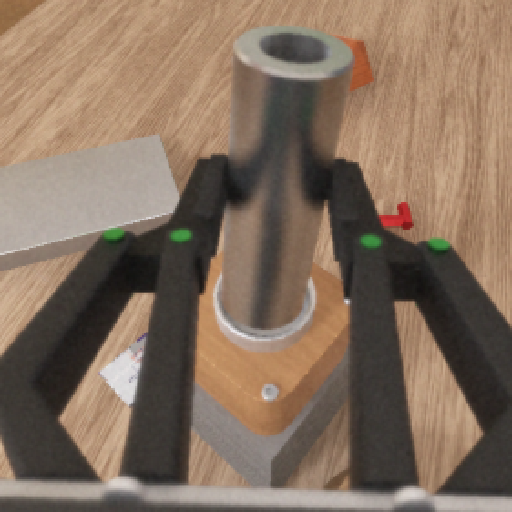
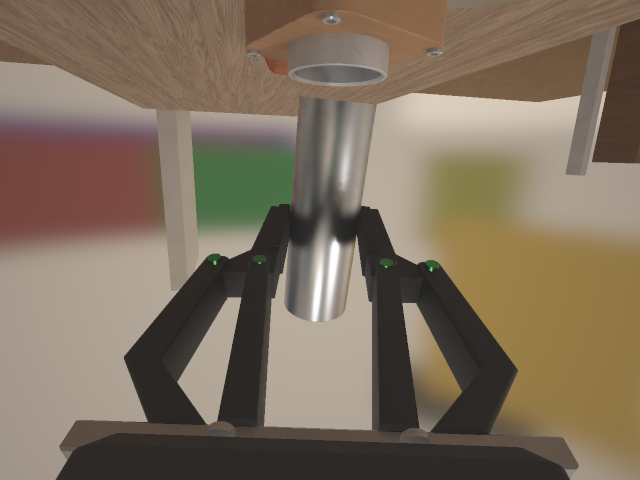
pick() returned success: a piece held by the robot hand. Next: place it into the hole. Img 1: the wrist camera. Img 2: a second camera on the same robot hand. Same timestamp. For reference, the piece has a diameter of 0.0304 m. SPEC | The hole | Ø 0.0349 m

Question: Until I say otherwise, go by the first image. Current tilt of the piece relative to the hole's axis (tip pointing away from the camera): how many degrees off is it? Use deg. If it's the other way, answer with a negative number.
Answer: -8
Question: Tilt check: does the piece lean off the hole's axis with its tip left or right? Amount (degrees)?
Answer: 5° left
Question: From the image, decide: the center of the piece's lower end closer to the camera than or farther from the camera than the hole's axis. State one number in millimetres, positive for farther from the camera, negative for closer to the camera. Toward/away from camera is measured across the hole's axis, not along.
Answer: -7
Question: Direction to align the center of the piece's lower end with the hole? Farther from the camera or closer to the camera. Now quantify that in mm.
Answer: 7 mm farther
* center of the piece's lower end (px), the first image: (263, 295)
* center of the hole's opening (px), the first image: (264, 293)
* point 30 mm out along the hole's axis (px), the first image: (265, 245)
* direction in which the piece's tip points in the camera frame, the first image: [-0.09, 0.76, 0.64]
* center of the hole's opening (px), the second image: (337, 77)
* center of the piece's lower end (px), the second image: (337, 100)
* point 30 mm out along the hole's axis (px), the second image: (334, 153)
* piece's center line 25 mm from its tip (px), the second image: (330, 164)
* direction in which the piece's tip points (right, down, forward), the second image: [0.10, -0.92, -0.38]
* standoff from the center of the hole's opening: 10 mm
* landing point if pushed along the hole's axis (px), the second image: (338, 73)
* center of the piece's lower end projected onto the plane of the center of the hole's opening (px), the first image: (263, 309)
